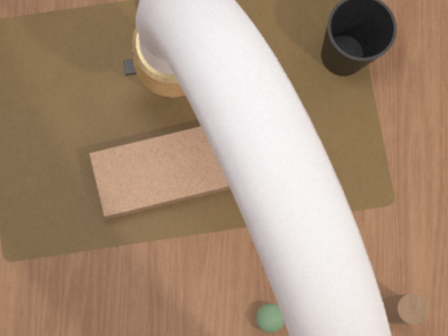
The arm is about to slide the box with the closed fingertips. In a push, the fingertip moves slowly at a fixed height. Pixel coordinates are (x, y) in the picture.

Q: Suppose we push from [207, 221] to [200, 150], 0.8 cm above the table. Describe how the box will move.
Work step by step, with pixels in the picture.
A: In the picture, it goes mostly up.
The center of mass is at [162, 171].
The push's line passes right of the center of mass.
Pushing up, right of the center of mass, turns it counterclockwise.
Answer: It slides, and turns counterclockwise by about 35° (seen from above).
